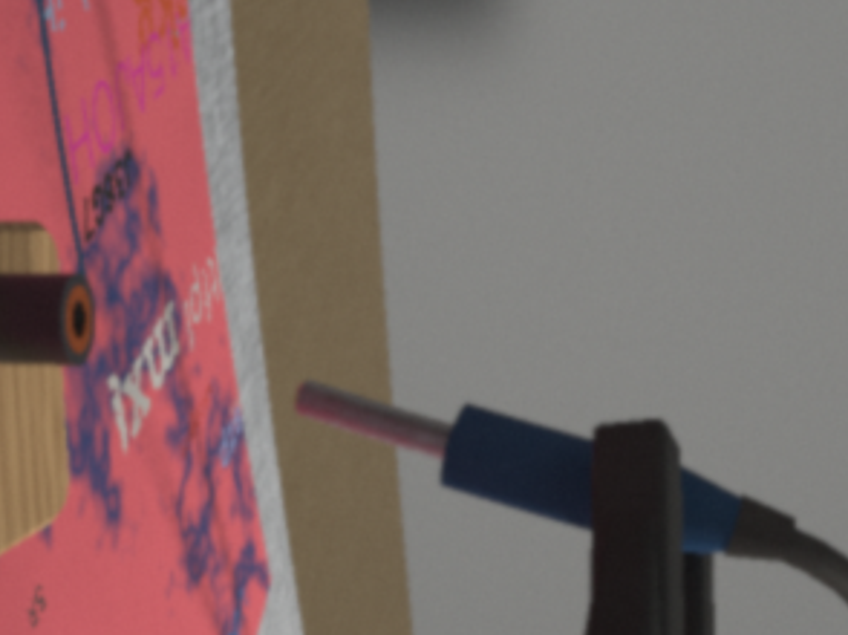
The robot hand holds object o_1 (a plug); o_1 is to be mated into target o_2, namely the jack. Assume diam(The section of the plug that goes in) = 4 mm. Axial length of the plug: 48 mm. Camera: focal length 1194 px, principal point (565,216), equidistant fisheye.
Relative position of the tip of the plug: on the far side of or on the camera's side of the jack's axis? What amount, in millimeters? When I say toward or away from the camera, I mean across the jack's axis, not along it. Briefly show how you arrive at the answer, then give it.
Tip at (299,395), jack at (78,319)
Gap along the axis ≈ 25.2 mm
Pushed straight in, it lands at (83,391)
Its miss has a component of 5.3 px away from the camera
Scale that way ≈ 3.33 px/mm
Offset = 5.3 / 3.33 = 1.6 mm
Answer: Far side, 1.6 mm
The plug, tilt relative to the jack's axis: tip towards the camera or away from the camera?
Away
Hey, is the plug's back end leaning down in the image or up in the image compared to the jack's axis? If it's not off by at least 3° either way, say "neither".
Down
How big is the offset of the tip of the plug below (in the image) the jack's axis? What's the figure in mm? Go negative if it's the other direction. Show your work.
Tip at (299,395), jack at (78,319)
Gap along the axis ≈ 25.2 mm
Pushed straight in, it lands at (83,391)
Its miss has a component of 72.0 px down in the image
Scale that way ≈ 8.97 px/mm
Offset = 72.0 / 8.97 = 8.0 mm
Answer: +8.0
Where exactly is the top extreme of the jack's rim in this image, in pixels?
(79,299)
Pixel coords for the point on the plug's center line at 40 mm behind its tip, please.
(658,504)
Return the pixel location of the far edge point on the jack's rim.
(85,320)
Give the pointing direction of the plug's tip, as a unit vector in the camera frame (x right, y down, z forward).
[-0.95, -0.25, 0.16]
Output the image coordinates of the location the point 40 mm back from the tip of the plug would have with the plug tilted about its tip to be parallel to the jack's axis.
(671,392)
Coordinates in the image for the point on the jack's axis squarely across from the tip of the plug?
(295,320)
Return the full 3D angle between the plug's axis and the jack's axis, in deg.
18°
